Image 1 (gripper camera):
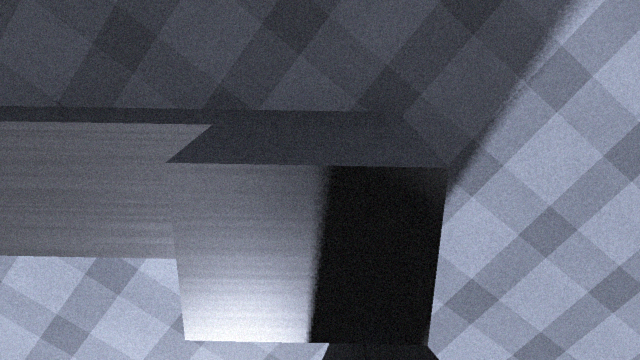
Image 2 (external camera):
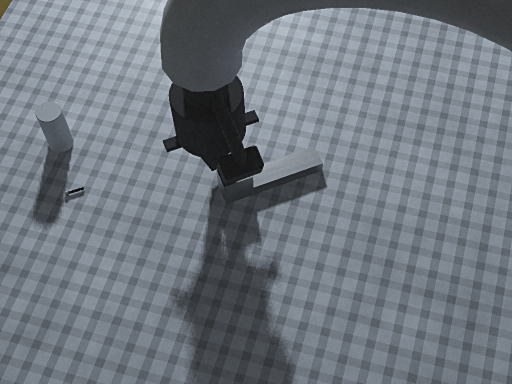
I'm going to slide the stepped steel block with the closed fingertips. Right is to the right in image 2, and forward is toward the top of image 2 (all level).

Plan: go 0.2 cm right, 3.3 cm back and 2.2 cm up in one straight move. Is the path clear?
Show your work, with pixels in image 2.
Path of the gripper's tip: [216, 166] to [215, 181]
Height above the table: 1.3 cm to 3.5 cm
After 1.3 cm, a finger hits the stepped steel block at [221, 166].
Answer: No.
